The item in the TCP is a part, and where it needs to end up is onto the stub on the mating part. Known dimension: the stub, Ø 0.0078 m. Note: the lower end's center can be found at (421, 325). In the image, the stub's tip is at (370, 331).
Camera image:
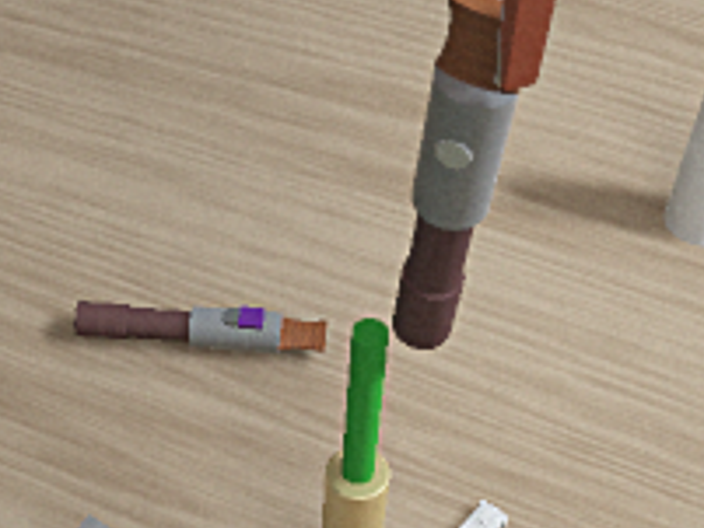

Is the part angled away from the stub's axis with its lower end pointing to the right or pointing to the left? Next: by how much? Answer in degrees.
3° left

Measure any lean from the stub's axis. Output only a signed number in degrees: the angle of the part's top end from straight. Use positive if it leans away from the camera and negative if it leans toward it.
-7

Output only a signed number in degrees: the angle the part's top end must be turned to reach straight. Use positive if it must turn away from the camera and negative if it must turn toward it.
7

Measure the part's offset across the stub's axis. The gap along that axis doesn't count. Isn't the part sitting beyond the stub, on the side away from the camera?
Yes
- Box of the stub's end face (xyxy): [351, 317, 389, 346]
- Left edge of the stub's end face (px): (351, 329)
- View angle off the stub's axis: 41°
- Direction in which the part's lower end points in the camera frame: [-0.02, 0.54, 0.84]
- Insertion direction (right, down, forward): [0.02, 0.64, 0.77]
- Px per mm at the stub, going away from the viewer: 3.6
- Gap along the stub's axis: 0.9 mm
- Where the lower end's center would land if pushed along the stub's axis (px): (421, 328)
